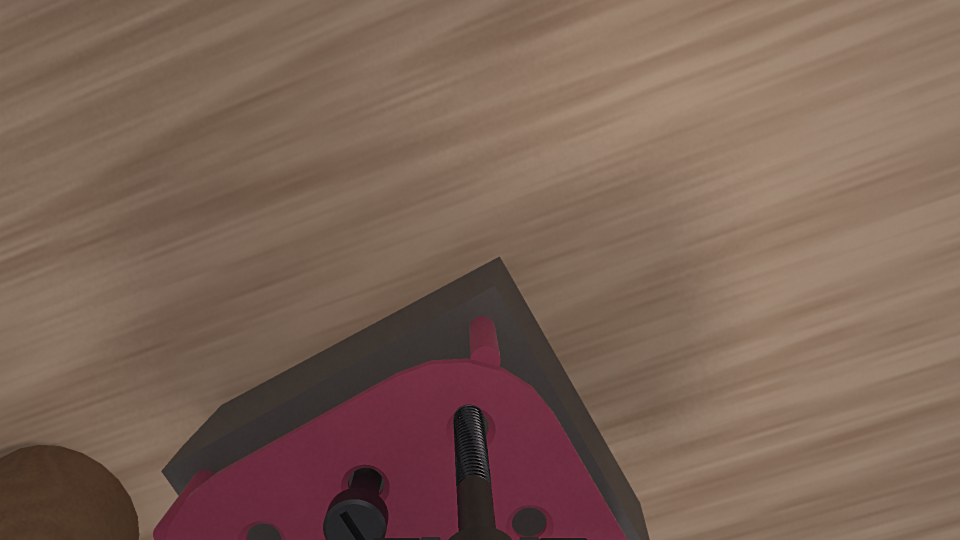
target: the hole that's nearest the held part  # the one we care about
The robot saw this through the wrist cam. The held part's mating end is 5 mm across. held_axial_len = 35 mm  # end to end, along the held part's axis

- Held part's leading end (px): (468, 416)
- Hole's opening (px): (470, 430)
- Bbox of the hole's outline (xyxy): [452, 413, 489, 447]
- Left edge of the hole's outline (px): (452, 430)
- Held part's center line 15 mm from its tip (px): (473, 476)
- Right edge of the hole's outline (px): (489, 429)
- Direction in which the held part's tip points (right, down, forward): [-0.06, -0.38, 0.92]
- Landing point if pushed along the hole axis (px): (468, 409)
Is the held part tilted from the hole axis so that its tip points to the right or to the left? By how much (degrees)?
1 degree left
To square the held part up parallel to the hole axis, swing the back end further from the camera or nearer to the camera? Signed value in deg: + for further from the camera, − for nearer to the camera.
-11
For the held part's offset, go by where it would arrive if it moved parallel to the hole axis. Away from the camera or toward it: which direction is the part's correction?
Away from the camera.
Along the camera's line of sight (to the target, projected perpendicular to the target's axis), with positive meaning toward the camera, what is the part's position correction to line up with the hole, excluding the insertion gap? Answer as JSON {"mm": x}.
{"mm": -4}
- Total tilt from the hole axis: 11 degrees
